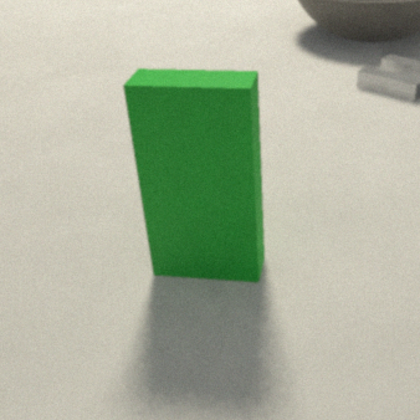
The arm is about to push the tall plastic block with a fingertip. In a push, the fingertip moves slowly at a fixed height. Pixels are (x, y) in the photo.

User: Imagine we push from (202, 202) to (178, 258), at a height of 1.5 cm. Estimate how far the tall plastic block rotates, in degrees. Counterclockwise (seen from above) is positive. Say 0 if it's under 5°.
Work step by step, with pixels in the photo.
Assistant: In the photo, it goes mostly down.
The center of mass is at (201, 181). Projected to the push's height, it's at (207, 237).
The push's line passes left of the center of mass.
Pushing down, left of the center of mass, turns it counterclockwise.
Answer: 55
